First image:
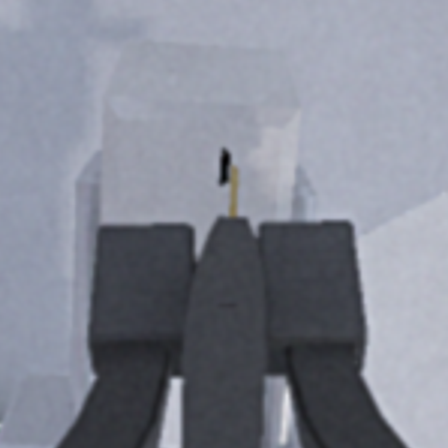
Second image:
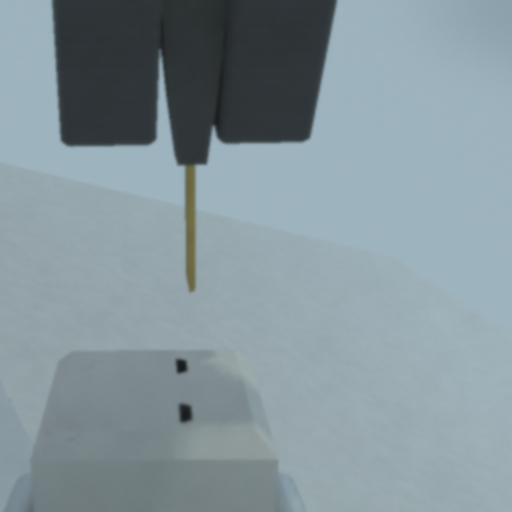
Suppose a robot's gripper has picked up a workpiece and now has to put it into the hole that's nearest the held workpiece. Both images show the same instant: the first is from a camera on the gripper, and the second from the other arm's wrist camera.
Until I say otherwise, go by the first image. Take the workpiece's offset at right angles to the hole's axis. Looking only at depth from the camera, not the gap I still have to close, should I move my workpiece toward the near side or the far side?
Toward the far side.

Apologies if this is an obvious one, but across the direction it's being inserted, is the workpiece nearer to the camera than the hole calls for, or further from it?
nearer

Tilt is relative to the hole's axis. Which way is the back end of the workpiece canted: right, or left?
It's canted left.

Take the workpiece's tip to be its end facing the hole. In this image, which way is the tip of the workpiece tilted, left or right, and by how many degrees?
Right, 2.3 degrees

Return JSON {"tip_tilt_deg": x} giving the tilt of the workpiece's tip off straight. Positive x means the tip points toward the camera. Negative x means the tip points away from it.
{"tip_tilt_deg": 6.6}

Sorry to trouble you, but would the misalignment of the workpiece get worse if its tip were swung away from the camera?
No

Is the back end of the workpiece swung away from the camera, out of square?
Yes

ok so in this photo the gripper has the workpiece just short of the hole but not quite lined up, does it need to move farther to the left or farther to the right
farther to the left

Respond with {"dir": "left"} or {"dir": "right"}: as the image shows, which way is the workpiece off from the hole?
{"dir": "right"}
